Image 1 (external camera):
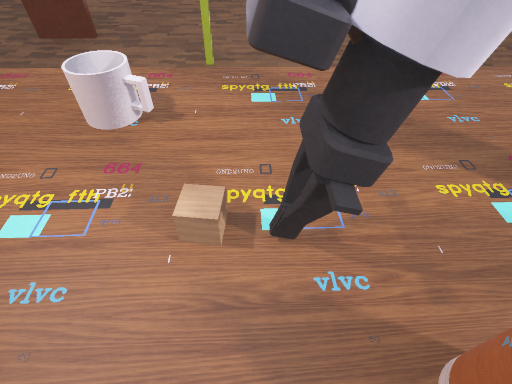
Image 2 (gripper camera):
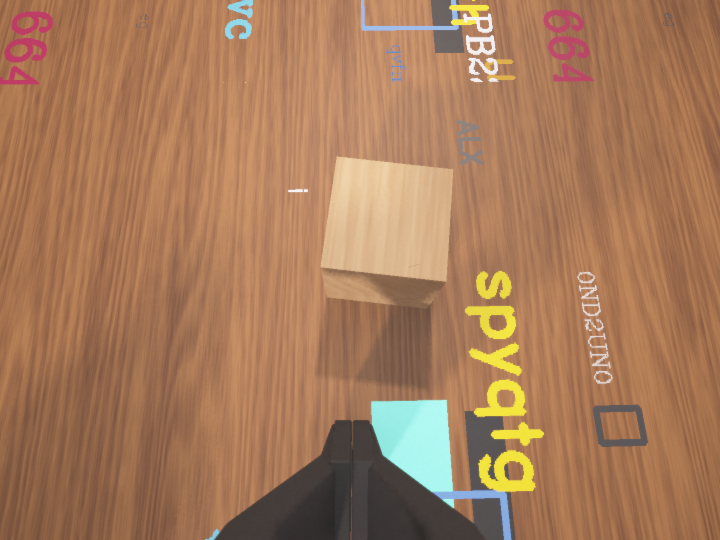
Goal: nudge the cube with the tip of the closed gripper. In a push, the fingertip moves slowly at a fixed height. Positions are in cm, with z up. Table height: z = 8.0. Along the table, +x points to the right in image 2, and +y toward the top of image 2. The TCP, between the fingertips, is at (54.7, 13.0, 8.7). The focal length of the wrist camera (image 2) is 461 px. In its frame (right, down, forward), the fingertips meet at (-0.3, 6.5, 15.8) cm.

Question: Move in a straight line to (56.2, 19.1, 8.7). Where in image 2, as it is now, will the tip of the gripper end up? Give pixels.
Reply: (392, 286)

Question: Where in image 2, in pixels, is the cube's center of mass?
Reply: (385, 238)

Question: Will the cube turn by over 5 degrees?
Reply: Yes.
